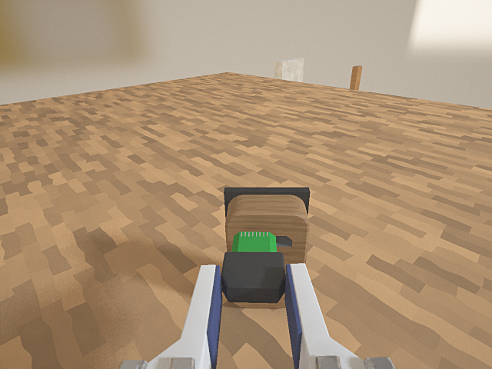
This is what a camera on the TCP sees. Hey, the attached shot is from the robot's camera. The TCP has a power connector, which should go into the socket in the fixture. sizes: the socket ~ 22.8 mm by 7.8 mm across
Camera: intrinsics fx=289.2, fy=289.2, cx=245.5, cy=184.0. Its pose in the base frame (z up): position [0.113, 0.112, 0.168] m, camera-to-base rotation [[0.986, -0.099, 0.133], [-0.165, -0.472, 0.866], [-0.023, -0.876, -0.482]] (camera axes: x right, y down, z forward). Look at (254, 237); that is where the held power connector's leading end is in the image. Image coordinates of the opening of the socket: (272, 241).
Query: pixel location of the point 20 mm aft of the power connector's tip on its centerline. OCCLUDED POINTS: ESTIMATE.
(253, 264)
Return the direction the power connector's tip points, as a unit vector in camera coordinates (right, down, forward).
[0.05, -0.48, 0.87]
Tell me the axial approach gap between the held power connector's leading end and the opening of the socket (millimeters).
8
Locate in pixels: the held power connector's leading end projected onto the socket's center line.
(272, 250)
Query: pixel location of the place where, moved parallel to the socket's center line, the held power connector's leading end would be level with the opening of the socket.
(254, 227)
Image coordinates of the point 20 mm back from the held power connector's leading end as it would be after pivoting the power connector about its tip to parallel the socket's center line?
(254, 264)
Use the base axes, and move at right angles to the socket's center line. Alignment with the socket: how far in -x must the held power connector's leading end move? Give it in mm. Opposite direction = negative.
-10
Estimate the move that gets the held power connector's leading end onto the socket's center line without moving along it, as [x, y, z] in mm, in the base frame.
[9.5, -2.0, -9.4]
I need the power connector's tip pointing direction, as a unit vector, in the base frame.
[0.21, 0.98, 0.00]
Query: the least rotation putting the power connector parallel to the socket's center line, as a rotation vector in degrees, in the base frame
[0, 0, 0]
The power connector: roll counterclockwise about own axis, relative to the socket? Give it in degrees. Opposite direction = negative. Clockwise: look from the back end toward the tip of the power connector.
0.3
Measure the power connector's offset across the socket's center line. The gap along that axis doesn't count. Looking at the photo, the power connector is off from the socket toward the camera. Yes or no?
Yes
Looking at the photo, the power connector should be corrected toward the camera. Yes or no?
No
